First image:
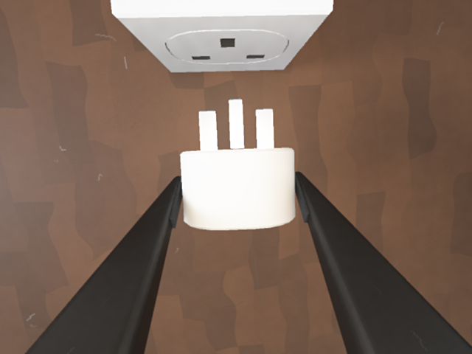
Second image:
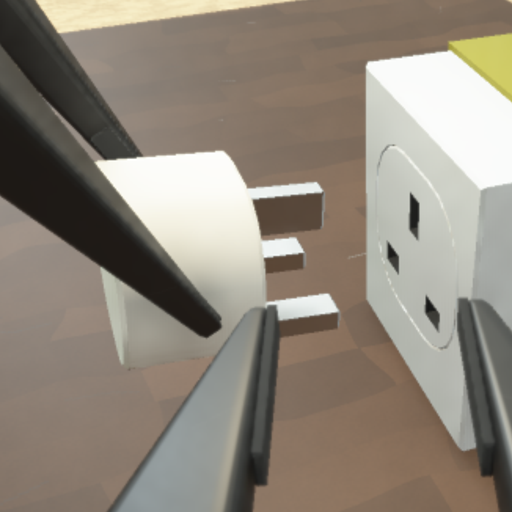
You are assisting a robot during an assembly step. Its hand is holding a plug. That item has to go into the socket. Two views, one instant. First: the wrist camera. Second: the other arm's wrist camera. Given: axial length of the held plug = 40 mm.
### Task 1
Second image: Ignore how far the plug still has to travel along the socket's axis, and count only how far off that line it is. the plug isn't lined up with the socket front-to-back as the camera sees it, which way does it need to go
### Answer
back, away from the camera

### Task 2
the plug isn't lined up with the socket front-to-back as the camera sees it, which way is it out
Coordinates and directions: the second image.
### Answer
forward, toward the camera

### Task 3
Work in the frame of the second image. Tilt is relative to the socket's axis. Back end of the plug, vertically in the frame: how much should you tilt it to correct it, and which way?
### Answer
4.1°, down

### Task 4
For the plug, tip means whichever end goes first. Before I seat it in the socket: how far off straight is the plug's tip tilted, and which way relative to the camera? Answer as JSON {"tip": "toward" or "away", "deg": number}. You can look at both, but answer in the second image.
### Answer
{"tip": "away", "deg": 2.8}

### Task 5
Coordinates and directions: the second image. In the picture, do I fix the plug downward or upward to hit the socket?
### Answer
Fix it downward in the picture.
